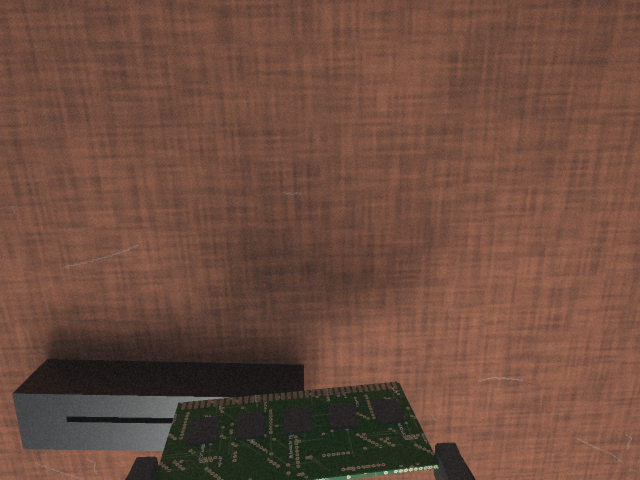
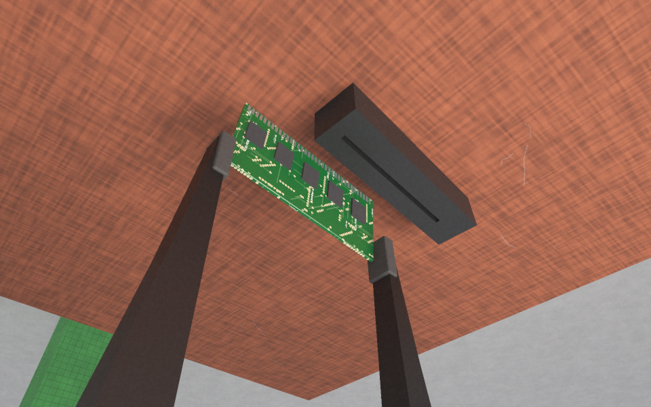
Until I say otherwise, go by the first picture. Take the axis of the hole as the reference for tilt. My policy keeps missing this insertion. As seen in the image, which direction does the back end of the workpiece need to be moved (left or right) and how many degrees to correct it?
Left, 4.3 degrees

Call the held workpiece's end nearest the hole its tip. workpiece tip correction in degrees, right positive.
4.3

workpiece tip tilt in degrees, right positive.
-4.3

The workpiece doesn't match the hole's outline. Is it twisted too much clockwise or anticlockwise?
anticlockwise

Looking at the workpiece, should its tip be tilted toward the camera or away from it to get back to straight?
toward

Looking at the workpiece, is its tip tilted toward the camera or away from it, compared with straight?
away

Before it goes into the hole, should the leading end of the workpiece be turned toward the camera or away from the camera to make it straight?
toward

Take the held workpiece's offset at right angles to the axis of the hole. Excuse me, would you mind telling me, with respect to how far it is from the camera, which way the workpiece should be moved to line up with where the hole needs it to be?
Farther from the camera

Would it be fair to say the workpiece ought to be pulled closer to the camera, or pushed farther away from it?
pushed

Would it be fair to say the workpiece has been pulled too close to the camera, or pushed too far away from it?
pulled

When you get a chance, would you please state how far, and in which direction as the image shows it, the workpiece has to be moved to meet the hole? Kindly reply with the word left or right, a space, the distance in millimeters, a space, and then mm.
left 36.2 mm

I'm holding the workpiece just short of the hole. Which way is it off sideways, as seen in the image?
Right.

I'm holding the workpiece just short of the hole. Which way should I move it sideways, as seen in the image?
Left.
